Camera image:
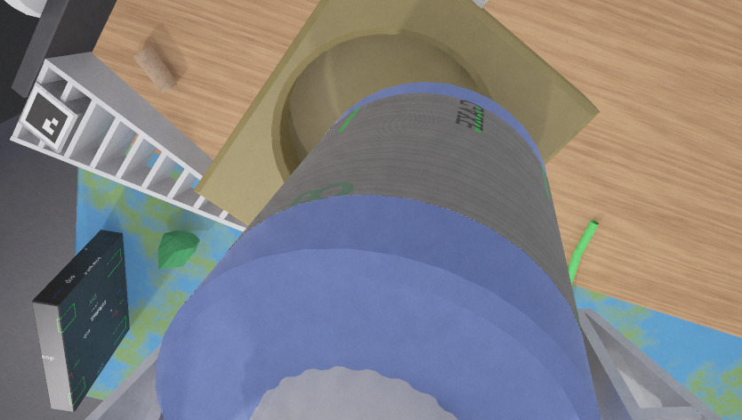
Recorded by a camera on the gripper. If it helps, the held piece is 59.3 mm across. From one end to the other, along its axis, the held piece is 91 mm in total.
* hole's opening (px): [383, 145]
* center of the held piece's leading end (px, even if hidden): [426, 195]
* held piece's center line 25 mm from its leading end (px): [414, 244]
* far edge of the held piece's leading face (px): [422, 284]
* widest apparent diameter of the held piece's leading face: 217 px
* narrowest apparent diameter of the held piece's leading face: 195 px
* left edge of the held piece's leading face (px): [322, 187]
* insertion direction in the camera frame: [0.06, -0.48, 0.87]
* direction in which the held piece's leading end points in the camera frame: [0.20, -0.44, 0.88]
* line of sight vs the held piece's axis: 26°
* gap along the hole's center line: 20 mm
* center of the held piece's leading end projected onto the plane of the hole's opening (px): [424, 163]
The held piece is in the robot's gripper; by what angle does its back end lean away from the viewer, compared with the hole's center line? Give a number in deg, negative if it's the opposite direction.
-2
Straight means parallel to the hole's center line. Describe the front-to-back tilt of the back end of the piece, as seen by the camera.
Leaning toward the camera
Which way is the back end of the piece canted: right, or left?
It's canted left.
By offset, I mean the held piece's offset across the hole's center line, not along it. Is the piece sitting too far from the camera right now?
Yes
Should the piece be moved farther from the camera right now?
No
